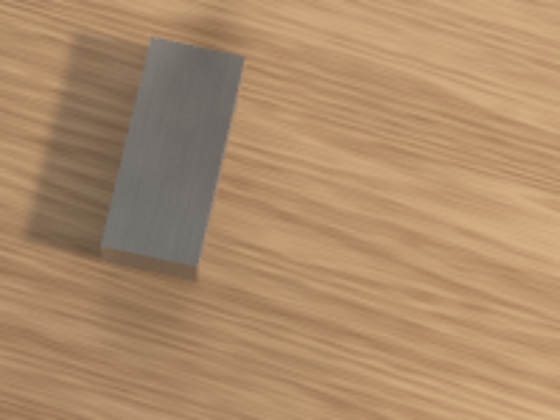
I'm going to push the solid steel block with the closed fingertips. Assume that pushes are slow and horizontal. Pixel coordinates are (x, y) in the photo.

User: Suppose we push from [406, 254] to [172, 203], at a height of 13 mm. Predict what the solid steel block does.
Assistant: It slides, and turns clockwise by about 25° (seen from above).

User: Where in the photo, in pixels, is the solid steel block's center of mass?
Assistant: [174, 160]

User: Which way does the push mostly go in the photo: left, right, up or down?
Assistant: left
